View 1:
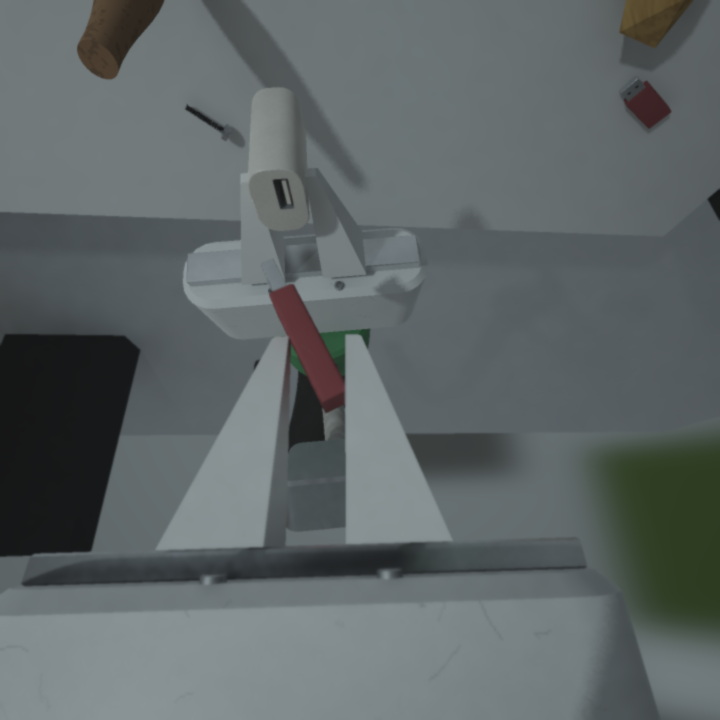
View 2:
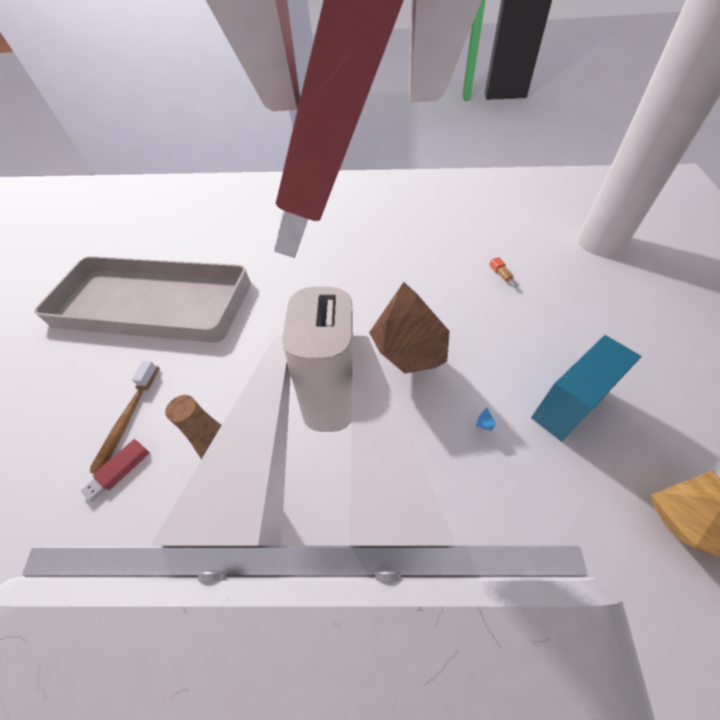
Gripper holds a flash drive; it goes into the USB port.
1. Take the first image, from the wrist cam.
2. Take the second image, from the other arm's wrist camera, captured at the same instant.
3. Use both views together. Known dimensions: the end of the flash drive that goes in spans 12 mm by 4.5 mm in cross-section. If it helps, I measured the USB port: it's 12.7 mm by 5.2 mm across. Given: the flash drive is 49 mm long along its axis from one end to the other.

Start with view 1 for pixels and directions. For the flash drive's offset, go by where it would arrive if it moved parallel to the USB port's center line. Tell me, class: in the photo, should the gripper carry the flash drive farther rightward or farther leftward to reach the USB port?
It should carry it farther rightward.
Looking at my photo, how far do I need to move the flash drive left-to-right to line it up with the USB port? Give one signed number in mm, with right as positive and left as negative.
+4.3 mm
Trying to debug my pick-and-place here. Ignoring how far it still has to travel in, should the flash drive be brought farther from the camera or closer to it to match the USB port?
Closer
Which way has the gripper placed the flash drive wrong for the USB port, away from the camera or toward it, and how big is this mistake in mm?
Away from the camera, 6.5 mm.
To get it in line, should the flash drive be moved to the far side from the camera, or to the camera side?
To the camera side, 6.5 mm.
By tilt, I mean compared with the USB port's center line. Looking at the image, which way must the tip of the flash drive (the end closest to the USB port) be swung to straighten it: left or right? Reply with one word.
right
